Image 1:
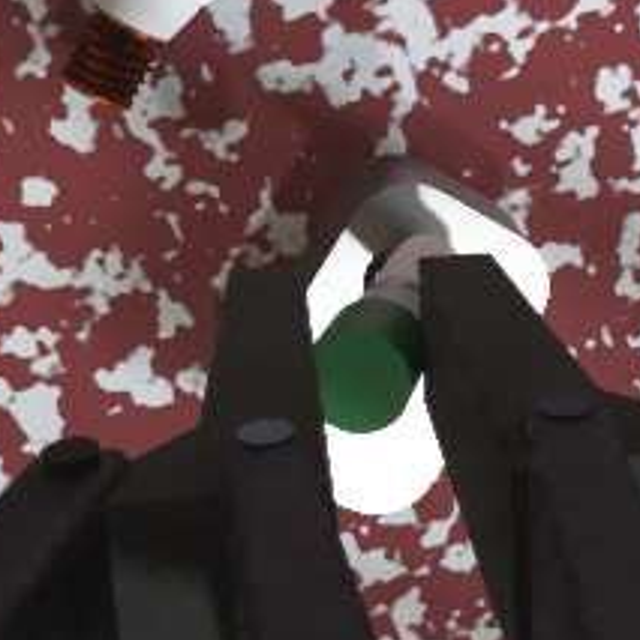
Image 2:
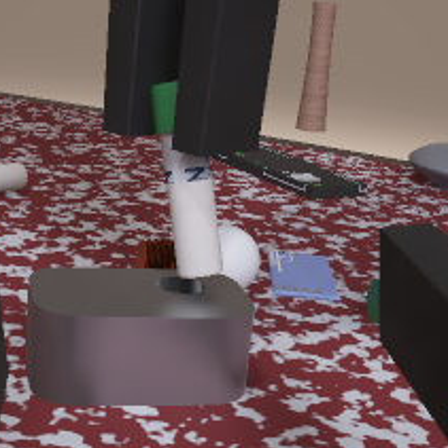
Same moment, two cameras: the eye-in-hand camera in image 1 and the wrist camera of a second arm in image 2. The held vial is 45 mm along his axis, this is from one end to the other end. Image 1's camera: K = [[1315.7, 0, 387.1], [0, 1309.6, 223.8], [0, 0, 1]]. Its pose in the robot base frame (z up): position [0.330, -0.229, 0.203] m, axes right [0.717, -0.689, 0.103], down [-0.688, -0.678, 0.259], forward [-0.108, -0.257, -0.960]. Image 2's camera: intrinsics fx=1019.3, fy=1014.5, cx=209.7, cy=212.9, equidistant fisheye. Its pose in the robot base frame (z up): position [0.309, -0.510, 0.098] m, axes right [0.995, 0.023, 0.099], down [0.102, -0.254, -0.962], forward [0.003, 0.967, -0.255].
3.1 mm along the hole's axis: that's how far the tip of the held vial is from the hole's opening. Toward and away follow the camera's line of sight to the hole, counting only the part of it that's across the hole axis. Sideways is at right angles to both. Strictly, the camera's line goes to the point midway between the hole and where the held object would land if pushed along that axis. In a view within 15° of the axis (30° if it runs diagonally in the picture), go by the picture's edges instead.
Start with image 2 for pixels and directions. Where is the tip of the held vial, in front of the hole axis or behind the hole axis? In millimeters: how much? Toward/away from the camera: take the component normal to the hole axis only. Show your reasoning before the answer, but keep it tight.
Image 2: tip at (201, 274), hole at (180, 285)
Image 1: tip at (428, 267), hole at (402, 282)
Let g be the gap along the axis, d the offset away from image 2's camera, and s the offset to the right in image 2
s ≈ 4.6 mm
In image 2 it looks 2.9 mm out along the axis: 0.95 g + 0.33 d = 2.9
In image 1 it looks -0.6 mm out along the axis: 0.32 g - 0.86 d - 0.39 s = -0.6
Solving: g = 3.1 mm, d = -0.2 mm
Final answer: in front, 0.2 mm

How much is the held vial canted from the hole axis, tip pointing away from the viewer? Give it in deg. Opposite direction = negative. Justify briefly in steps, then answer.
If it were straight, the held vial would be seen about 72° from end-on
It's seen about 85° from end-on
Its back end leans 85 - 72 = 13° away from the viewer, so its tip points toward the viewer
Final answer: -13

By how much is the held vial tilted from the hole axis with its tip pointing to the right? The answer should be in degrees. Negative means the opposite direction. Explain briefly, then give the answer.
Tip at (201, 274)
30 mm back along its center line: (184, 146)
If it were straight, that would be at (214, 148)
The difference has a component of 29.6 px to the left
At about 4.41 px/mm, that's 29.6 / 4.41 = 6.7 mm
Its back end leans asin(6.7 / 30) = 13° that way, so its tip points to the right
Final answer: 13

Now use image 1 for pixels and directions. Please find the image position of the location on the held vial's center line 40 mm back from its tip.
(364, 367)

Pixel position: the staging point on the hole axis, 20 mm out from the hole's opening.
(419, 327)

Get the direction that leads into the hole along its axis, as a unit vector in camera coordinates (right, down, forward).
[-0.10, -0.26, 0.96]

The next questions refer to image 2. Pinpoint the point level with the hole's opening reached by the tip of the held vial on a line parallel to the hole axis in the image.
(199, 287)

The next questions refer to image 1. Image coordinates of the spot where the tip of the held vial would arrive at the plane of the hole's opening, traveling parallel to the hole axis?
(425, 261)

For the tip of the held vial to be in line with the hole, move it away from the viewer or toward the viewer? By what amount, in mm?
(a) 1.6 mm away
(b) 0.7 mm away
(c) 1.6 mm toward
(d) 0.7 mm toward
a
